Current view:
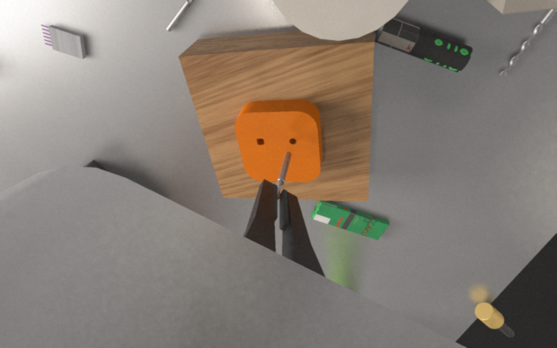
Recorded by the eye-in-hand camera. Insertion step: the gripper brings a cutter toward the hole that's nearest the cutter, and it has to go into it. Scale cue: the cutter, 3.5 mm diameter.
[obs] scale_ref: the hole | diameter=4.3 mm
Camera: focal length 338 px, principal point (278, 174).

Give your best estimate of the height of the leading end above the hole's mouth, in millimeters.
13 mm

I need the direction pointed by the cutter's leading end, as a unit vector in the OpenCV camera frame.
[0.18, -0.62, 0.76]

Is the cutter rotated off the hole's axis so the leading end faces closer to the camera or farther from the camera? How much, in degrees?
Farther, 1°

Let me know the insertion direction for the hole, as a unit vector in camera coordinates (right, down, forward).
[0.19, -0.63, 0.76]

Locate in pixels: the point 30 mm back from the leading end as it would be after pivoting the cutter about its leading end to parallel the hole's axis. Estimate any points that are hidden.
(278, 189)

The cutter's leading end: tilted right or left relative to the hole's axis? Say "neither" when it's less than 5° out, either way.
neither

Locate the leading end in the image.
(288, 153)

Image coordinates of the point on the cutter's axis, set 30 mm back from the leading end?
(278, 189)

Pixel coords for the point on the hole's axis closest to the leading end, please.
(289, 154)

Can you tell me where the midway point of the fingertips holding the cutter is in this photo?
(278, 190)

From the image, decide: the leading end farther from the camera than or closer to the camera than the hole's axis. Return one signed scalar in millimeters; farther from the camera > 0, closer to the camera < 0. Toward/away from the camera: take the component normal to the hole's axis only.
0

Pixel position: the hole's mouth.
(292, 141)

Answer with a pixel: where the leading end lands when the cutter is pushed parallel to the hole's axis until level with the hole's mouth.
(292, 140)
